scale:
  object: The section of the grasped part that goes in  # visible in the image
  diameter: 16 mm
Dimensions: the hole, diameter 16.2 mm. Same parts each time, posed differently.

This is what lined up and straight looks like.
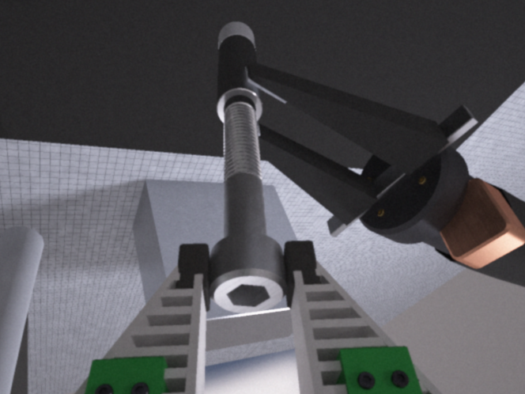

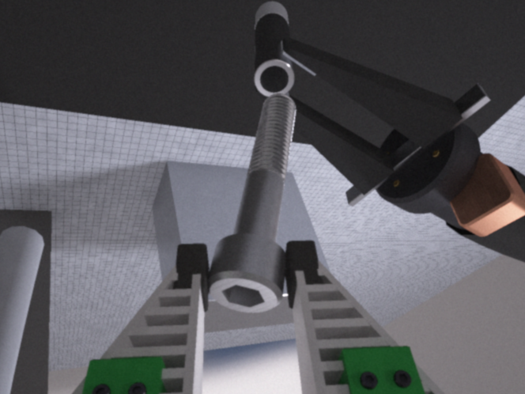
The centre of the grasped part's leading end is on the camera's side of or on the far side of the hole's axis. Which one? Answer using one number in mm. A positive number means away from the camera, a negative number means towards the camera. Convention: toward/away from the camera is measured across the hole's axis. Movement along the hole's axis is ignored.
-8.6

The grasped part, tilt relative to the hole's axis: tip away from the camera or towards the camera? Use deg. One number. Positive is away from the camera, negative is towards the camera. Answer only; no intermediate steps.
-1
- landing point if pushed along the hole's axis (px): (277, 64)

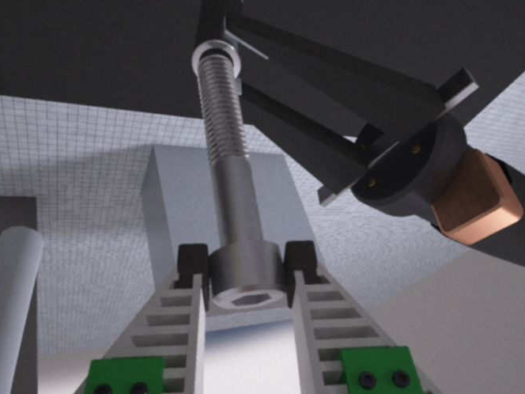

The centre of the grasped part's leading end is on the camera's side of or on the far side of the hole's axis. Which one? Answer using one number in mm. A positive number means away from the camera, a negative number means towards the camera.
-5.6

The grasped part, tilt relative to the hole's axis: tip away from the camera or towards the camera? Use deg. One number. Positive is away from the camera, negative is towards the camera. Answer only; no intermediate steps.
-11
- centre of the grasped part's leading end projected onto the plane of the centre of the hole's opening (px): (216, 53)

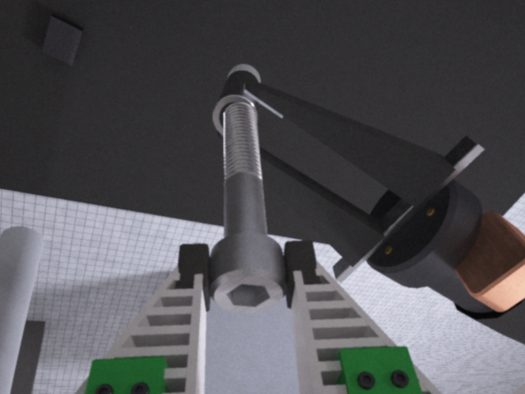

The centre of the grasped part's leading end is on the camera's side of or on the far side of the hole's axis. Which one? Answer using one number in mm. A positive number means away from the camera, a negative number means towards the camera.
-3.3

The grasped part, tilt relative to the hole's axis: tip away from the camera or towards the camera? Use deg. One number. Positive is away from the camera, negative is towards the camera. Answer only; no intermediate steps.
-14
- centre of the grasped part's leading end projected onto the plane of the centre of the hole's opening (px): (240, 112)
